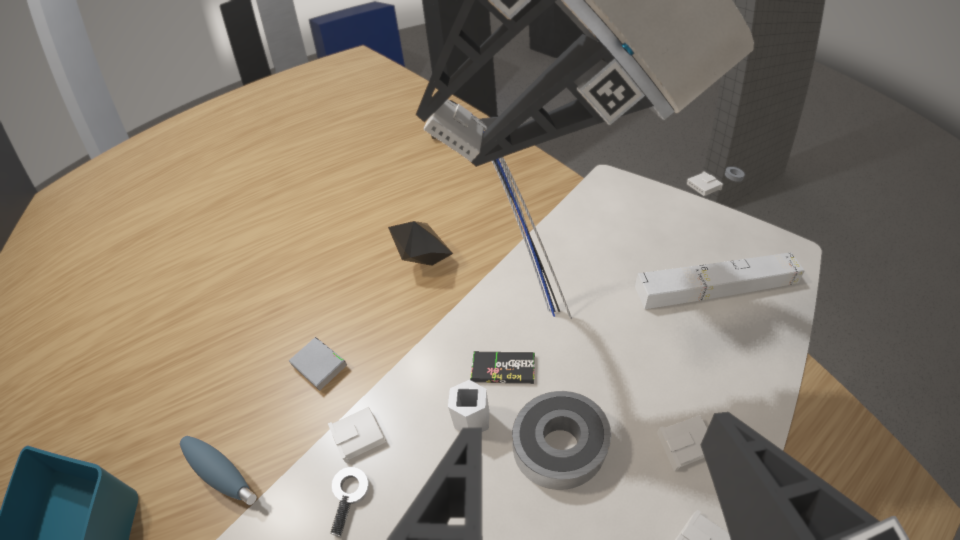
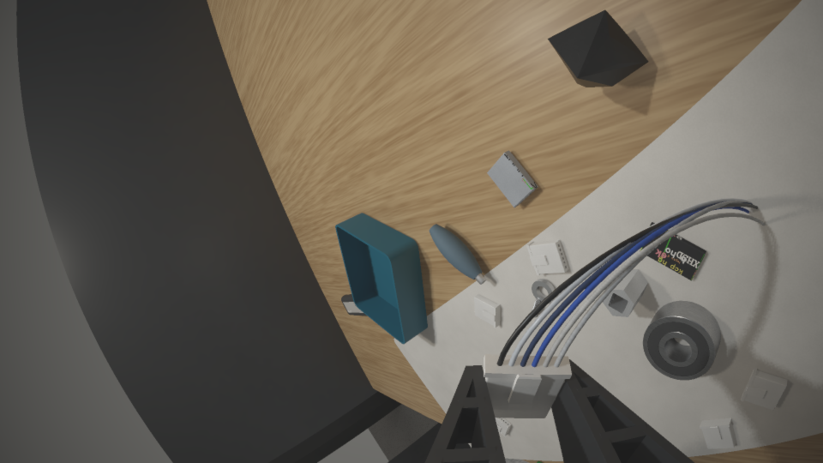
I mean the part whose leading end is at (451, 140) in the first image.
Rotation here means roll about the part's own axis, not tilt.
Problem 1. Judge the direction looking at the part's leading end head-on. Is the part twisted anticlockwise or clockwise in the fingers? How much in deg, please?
Anticlockwise, 7°
